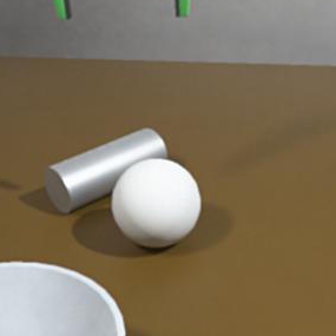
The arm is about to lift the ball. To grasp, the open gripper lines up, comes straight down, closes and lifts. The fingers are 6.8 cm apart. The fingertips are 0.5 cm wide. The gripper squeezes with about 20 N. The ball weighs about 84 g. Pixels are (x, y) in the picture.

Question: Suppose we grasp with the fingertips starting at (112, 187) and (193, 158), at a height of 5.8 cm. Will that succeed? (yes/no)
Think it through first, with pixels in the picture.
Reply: Way in: clear.
The fingers overlap it by 0.6 cm from their tips.
They meet a corner or a slope.
That's too steep for friction to hold.
Answer: no
